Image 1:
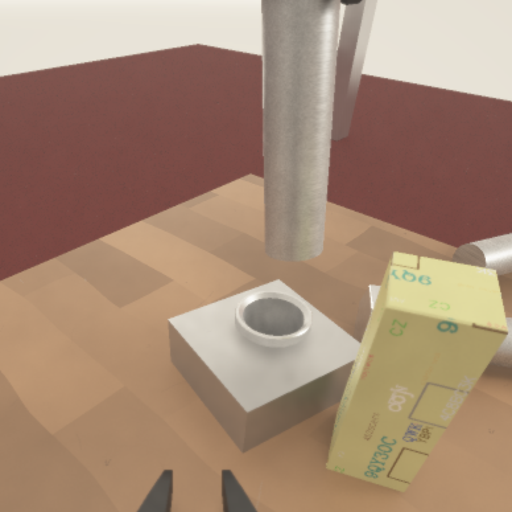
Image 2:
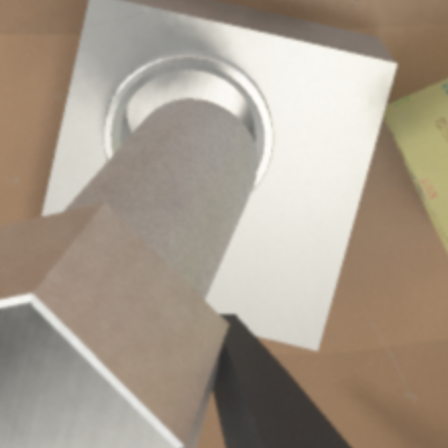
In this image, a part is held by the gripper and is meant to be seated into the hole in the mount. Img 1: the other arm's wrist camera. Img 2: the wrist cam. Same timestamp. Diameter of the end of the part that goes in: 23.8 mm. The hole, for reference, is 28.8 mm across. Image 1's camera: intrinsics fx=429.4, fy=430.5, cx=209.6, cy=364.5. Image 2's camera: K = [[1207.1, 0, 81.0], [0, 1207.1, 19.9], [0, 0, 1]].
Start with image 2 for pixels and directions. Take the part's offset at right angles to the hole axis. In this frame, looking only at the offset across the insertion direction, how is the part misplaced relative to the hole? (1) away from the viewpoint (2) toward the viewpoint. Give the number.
2
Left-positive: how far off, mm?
-1 mm
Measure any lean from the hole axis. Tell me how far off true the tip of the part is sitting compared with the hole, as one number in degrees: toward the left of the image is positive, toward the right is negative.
-9°
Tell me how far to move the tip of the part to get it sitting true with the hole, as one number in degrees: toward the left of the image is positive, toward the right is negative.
9°
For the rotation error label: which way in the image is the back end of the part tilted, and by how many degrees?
Left, 9°
